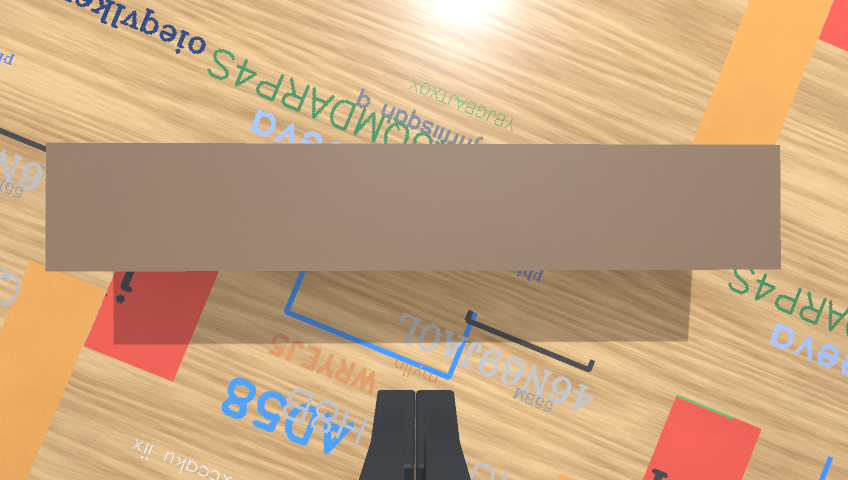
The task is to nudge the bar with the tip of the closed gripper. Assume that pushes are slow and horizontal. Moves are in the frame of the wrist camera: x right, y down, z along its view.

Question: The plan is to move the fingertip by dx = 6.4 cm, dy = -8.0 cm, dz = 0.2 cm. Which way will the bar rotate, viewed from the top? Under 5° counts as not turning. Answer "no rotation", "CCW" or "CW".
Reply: CCW
